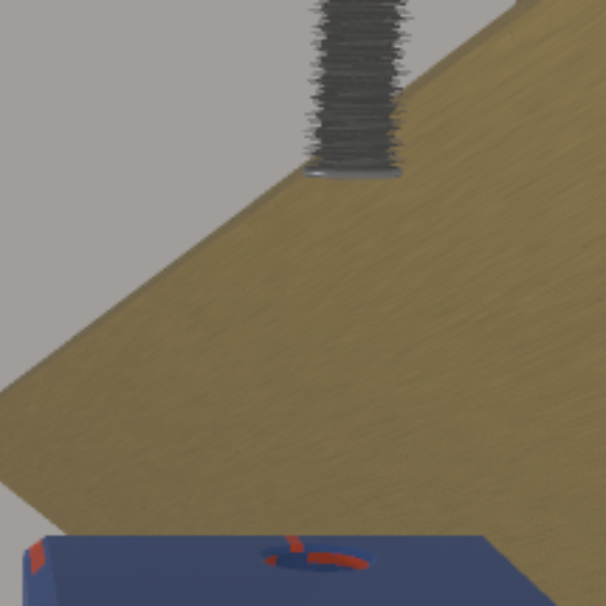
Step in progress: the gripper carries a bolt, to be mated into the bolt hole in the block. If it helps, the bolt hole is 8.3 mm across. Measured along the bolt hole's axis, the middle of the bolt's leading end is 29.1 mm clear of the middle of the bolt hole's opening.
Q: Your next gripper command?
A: Shift the bolt 1.1 mm to the left and 4.3 mm nearer to the camera. Then push it straight in.
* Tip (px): (352, 176)
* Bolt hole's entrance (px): (316, 557)
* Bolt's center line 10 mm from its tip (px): (359, 39)
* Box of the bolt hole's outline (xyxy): [264, 545, 369, 569]
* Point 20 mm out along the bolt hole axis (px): (330, 301)
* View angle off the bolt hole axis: 77°
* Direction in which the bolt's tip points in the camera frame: [0.00, 0.95, 0.31]
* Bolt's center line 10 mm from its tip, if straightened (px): (359, 39)
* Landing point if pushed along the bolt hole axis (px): (331, 545)
